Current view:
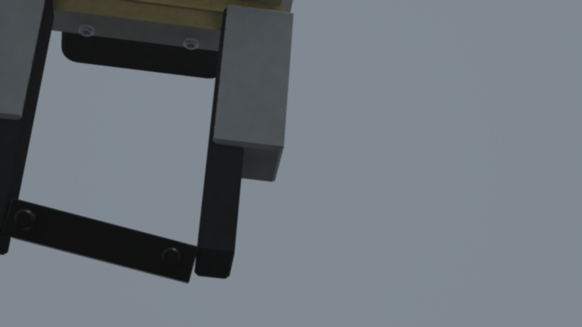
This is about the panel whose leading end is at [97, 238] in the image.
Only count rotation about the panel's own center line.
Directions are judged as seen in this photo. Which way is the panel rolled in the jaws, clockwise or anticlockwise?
Clockwise
